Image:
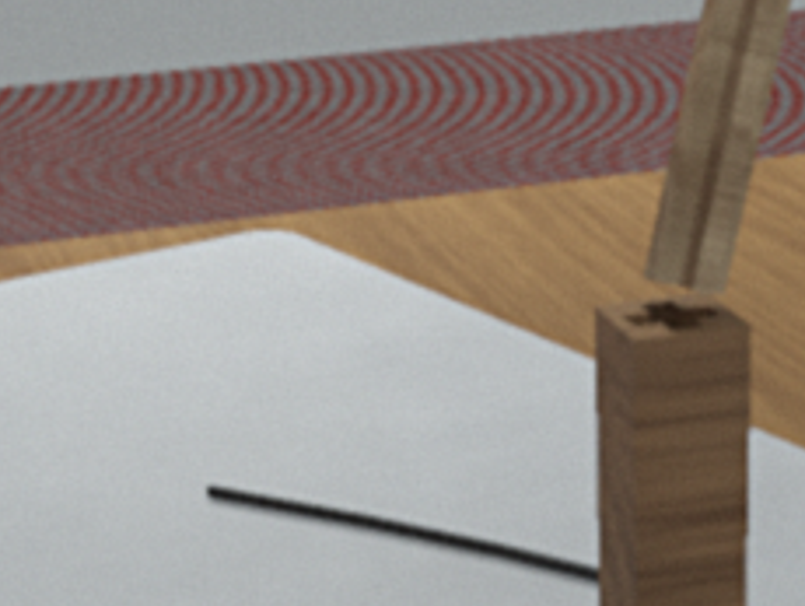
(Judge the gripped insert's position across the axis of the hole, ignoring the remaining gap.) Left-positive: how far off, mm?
-1.5 mm

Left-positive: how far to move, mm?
1.5 mm

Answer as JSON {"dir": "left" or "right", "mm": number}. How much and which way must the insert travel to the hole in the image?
{"dir": "left", "mm": 1.5}

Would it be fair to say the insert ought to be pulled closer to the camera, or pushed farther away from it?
pulled

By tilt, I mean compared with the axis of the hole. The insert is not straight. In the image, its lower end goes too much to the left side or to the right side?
left

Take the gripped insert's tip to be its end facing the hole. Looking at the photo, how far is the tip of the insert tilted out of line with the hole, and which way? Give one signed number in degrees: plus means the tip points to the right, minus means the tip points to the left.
-13°

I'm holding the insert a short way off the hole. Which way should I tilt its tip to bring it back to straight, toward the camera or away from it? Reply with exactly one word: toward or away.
away
